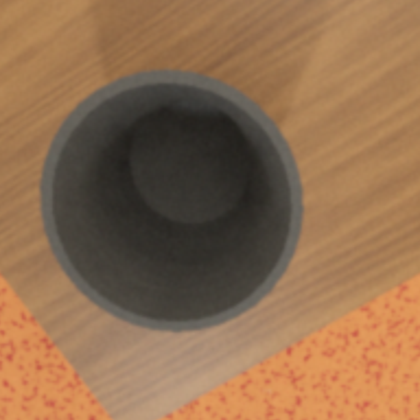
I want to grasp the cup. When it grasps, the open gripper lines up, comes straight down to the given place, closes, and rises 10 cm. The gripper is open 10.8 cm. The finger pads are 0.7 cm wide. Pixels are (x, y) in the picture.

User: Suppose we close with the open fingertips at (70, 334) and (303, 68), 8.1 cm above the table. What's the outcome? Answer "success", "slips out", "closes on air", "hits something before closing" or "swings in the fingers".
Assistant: success
